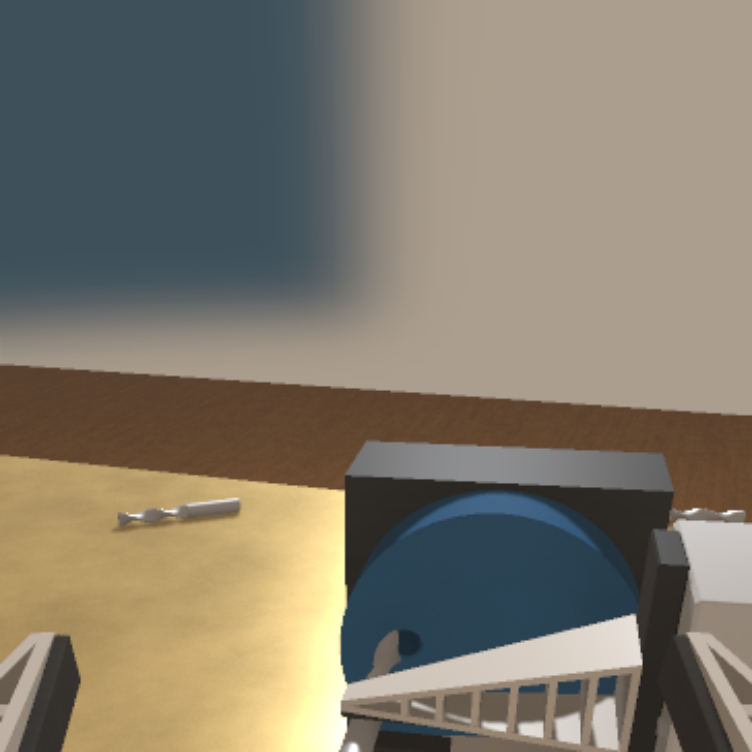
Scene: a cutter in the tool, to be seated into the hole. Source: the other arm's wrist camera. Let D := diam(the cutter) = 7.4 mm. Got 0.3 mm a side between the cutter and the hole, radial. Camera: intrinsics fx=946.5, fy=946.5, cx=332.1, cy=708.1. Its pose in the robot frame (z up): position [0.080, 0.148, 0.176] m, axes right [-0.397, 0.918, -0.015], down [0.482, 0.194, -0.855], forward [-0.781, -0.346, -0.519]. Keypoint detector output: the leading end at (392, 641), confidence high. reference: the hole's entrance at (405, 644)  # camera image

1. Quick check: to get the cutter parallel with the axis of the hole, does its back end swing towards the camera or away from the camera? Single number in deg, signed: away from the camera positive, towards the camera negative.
0

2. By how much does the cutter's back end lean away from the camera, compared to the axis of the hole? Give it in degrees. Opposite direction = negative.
0

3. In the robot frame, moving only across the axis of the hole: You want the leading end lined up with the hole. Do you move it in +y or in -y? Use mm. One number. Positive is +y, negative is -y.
+3

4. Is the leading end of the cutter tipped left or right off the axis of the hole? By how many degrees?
0 degrees

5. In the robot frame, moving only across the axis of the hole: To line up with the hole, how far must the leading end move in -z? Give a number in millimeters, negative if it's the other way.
+1

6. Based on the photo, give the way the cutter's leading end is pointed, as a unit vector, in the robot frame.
[-0.98, -0.20, 0.00]

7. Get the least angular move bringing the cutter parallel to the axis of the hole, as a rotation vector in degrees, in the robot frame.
[0, 0, 0]

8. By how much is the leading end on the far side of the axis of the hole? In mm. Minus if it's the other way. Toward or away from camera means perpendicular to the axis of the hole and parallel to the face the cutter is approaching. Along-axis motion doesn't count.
0

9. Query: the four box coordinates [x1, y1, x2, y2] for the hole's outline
[391, 631, 419, 657]

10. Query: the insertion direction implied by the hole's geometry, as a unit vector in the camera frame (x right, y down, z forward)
[0.21, -0.51, 0.83]

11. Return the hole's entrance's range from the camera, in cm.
26.9 cm

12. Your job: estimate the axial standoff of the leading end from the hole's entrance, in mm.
1

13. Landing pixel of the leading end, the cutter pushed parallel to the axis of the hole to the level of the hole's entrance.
(393, 639)
